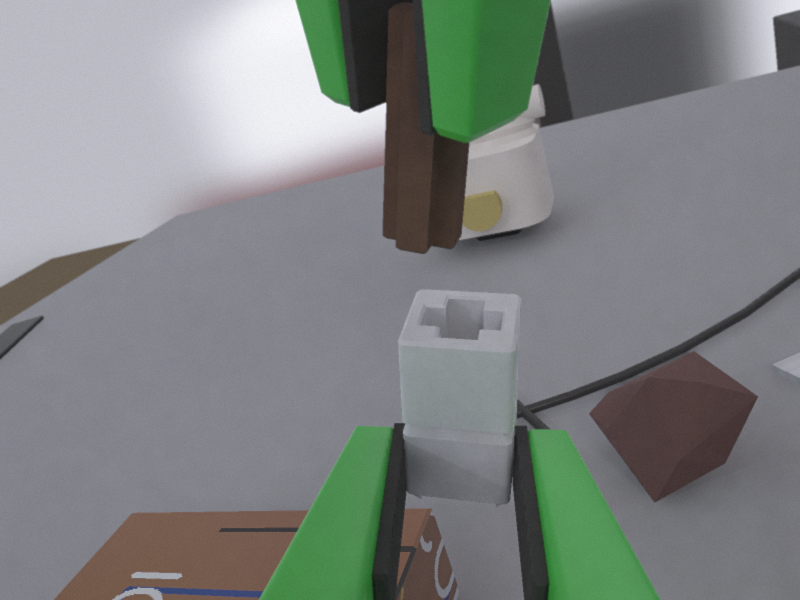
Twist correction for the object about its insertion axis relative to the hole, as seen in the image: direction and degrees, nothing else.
counterclockwise 7°

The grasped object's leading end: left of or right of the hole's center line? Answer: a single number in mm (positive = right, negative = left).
-5

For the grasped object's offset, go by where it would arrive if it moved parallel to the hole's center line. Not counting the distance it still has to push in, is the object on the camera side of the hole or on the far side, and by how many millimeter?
On the far side, 3 mm.

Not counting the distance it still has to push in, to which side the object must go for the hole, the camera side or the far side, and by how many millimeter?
To the camera side, 3 mm.

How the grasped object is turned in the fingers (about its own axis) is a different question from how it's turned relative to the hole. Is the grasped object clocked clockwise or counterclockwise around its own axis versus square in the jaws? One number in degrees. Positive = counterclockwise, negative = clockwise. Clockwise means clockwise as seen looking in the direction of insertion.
27

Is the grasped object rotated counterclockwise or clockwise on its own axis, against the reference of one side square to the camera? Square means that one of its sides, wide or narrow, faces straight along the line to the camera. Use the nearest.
clockwise

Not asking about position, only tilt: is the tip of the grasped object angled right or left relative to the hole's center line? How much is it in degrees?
left, 5°

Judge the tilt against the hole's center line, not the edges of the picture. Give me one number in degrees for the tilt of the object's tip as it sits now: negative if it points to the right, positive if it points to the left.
+5°
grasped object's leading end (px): [421, 239]
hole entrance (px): [462, 316]
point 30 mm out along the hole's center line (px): [460, 61]
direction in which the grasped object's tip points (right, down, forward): [-0.04, 0.88, 0.48]
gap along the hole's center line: 9 mm
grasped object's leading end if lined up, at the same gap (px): [461, 247]
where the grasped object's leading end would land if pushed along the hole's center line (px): [424, 307]
